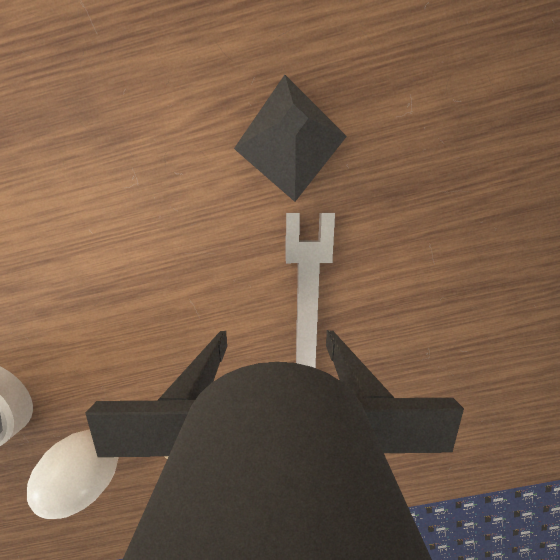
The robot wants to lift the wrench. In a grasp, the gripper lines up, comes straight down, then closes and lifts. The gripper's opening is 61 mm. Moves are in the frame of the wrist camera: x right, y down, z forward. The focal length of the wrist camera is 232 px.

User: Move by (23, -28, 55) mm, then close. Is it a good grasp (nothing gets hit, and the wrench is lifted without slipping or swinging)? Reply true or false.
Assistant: true

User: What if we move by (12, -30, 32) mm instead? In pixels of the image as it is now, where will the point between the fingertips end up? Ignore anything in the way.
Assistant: (293, 287)

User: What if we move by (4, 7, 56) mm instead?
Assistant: (281, 329)

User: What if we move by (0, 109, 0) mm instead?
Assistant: (277, 514)

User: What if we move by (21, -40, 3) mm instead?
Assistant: (310, 272)
